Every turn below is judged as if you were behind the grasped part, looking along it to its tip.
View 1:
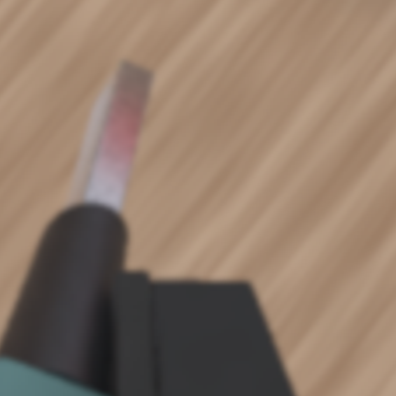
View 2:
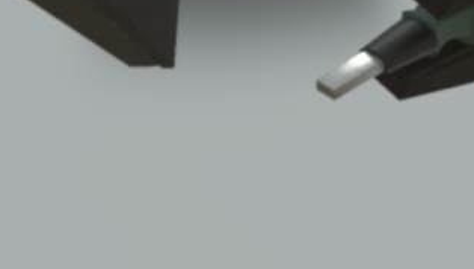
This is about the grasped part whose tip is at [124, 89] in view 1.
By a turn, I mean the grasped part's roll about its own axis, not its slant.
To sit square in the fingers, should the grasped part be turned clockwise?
no

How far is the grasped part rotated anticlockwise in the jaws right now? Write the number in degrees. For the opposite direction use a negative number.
-17

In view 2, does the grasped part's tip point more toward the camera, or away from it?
toward
